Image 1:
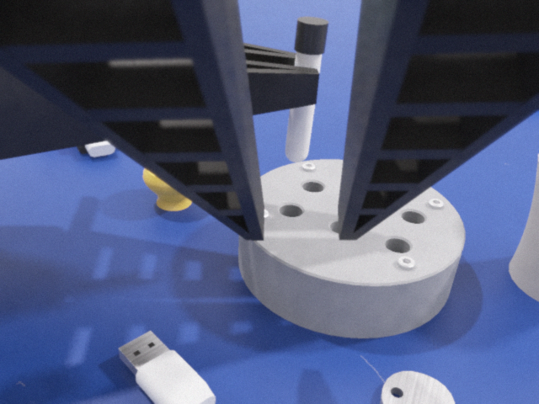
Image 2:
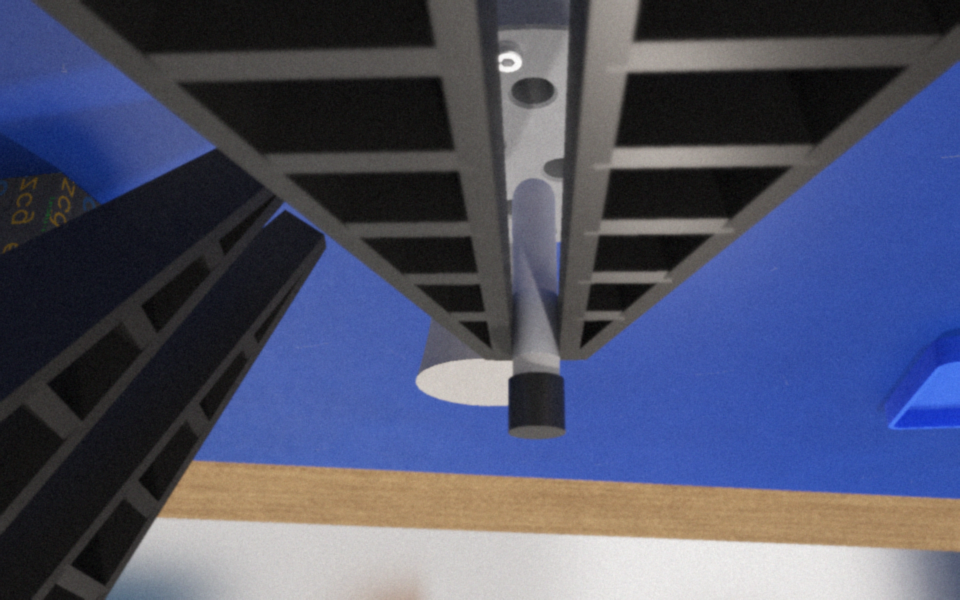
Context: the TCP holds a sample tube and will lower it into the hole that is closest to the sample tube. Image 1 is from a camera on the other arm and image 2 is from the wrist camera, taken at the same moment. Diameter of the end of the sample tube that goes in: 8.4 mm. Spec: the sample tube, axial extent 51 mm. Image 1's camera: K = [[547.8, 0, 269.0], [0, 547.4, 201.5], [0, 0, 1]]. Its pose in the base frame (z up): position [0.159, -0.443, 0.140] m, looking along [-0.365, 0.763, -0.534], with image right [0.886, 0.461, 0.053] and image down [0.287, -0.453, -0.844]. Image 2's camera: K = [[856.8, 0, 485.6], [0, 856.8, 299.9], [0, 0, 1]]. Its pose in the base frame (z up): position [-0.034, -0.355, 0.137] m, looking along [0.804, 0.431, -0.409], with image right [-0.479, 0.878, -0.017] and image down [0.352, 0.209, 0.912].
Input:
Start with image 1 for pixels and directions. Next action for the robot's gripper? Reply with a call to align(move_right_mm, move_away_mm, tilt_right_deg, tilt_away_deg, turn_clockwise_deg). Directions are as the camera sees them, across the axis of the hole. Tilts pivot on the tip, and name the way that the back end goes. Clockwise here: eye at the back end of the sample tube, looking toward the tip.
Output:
align(0.0, 0.0, -2, -1, 0)
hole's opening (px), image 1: (291, 209)
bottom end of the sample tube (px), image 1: (295, 161)
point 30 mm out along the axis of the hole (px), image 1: (297, 139)
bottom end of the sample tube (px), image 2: (533, 181)
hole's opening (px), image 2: (532, 93)
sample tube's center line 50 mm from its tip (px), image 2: (536, 429)
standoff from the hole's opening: 21.3 mm
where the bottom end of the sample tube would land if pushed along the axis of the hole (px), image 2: (532, 93)
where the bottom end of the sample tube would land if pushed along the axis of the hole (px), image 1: (291, 209)
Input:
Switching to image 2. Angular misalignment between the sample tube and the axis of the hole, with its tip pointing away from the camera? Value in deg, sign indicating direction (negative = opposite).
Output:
-2
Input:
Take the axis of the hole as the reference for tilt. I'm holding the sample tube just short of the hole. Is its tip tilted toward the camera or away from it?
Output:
Toward the camera.
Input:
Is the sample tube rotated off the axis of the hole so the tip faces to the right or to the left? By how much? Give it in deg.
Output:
0°
